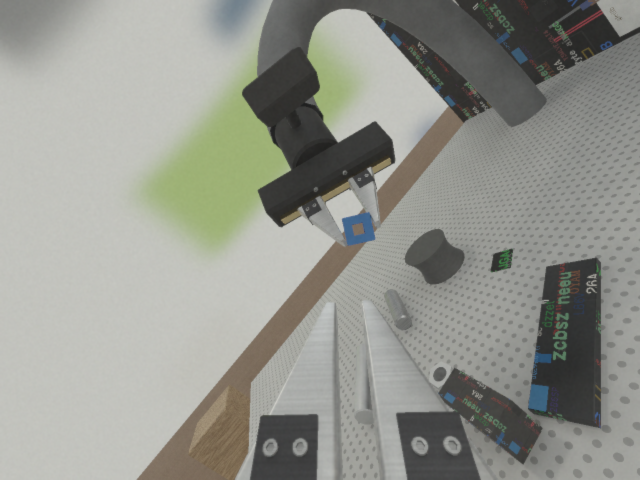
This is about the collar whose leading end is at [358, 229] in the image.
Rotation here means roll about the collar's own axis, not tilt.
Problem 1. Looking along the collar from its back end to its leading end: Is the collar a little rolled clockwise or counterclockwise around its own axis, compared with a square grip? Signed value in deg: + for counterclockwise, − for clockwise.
16
